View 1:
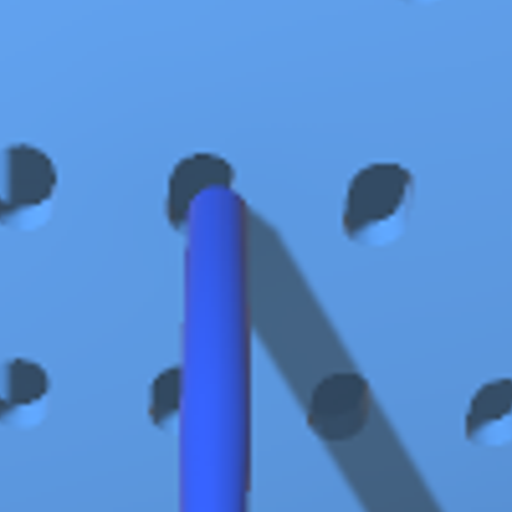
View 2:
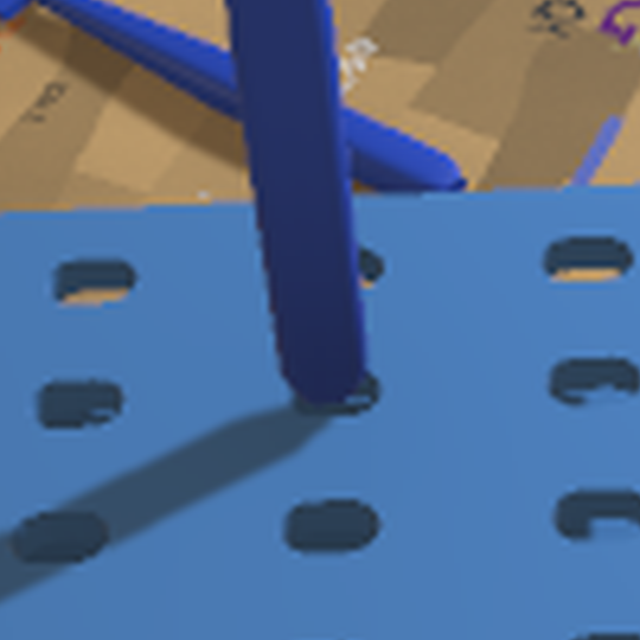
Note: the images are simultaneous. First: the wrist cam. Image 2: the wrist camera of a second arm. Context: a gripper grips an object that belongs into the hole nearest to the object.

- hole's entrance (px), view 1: [201, 196]
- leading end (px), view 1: [216, 209]
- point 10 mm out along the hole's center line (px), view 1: [204, 242]
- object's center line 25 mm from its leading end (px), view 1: [215, 330]
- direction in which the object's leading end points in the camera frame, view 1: [0.03, -0.69, 0.72]
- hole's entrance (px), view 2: [334, 392]
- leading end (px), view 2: [327, 392]
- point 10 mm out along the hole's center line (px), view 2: [324, 329]
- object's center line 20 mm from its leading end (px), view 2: [309, 254]
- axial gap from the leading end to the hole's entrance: 2 mm
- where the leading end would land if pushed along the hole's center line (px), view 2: [329, 403]
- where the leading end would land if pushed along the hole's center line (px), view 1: [216, 201]

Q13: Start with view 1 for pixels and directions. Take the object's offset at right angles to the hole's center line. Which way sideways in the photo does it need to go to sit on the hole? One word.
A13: left

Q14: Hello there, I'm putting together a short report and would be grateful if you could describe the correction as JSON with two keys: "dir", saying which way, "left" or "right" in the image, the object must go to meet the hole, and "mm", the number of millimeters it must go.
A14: {"dir": "left", "mm": 2}

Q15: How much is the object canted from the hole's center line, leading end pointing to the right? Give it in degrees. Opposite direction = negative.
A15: +3

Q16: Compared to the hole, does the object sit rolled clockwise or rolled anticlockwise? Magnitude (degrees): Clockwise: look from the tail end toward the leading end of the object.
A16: 1° anticlockwise

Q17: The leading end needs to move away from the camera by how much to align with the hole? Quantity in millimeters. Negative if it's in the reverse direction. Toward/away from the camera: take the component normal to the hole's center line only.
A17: -1
